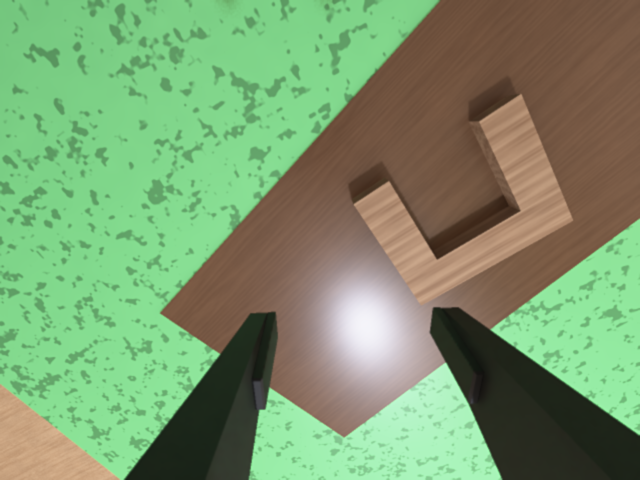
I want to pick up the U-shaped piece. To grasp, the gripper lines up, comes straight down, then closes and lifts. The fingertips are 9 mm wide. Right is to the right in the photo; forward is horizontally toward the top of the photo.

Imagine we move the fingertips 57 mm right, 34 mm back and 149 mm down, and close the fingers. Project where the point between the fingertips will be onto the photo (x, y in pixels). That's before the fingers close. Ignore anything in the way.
(402, 242)

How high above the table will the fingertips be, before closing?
-9 mm

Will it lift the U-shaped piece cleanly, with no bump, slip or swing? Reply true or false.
false

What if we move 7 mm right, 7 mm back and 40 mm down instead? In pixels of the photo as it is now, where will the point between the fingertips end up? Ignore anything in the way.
(358, 278)

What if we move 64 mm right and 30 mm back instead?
(544, 395)
